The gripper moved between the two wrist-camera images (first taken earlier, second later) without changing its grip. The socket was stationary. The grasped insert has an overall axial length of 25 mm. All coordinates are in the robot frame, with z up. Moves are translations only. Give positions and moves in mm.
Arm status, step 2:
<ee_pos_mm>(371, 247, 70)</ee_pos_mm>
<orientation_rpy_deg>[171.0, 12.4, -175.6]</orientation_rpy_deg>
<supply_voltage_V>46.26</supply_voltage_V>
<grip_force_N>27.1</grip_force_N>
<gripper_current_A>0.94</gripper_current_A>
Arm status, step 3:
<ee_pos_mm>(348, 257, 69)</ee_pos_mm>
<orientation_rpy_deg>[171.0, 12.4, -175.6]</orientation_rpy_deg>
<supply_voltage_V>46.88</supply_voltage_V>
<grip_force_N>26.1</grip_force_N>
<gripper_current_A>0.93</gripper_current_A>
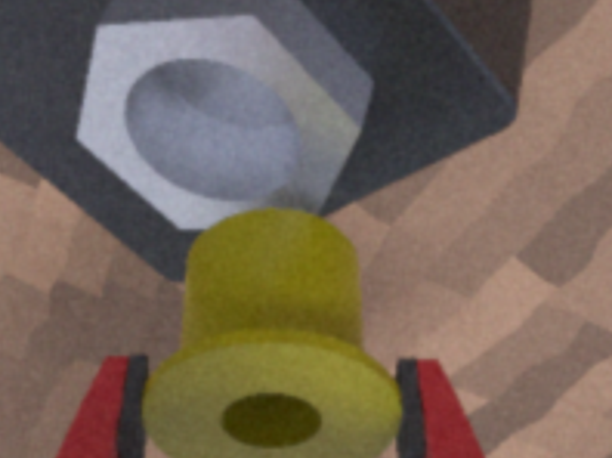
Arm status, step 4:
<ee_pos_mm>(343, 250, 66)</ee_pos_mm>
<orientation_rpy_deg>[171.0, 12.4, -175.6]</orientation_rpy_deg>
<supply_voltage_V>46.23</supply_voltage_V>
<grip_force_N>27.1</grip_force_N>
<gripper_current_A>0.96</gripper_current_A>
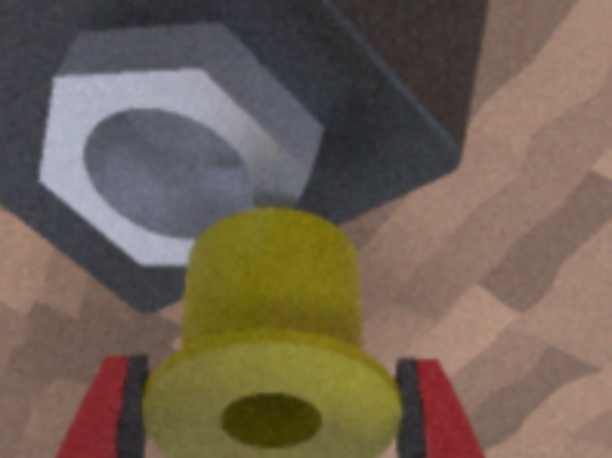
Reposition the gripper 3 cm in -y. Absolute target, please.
(343, 220, 66)
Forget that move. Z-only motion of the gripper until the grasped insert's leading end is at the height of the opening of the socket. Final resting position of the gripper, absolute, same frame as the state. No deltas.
(343, 250, 60)
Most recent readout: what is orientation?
[171.0, 12.4, -175.6]
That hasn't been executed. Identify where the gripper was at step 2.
(371, 247, 70)
